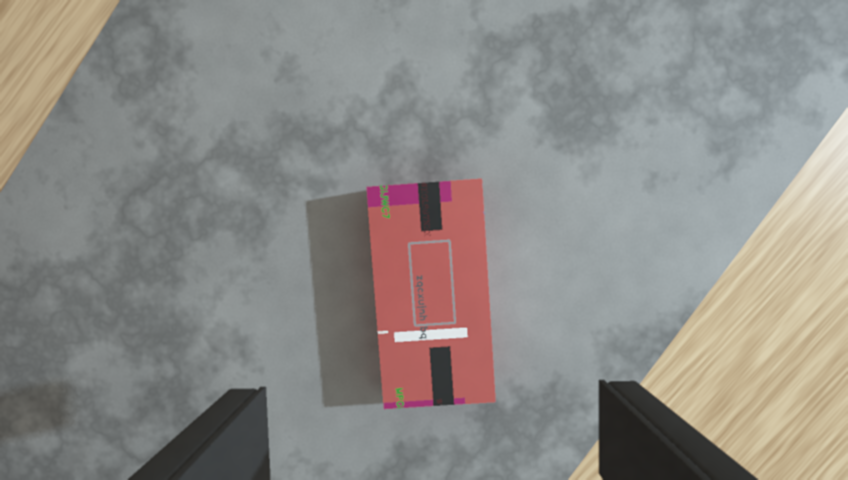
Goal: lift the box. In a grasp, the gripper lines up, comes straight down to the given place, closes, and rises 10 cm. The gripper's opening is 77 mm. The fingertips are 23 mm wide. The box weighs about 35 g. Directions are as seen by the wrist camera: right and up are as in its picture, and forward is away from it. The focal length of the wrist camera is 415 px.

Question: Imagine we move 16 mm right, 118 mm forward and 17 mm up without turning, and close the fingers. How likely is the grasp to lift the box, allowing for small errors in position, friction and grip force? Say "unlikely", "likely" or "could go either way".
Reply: unlikely

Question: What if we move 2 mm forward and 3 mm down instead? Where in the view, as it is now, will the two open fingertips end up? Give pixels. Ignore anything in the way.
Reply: (271, 441) and (594, 435)

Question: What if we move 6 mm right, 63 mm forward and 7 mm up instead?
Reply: (346, 338) and (545, 334)

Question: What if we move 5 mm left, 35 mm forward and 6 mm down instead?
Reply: (294, 400) and (536, 395)

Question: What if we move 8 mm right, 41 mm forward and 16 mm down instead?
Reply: (338, 423) and (571, 418)

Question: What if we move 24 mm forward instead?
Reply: (299, 394) and (563, 389)

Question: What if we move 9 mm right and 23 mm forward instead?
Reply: (330, 395) and (595, 390)

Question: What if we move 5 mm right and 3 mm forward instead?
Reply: (293, 427) and (613, 421)
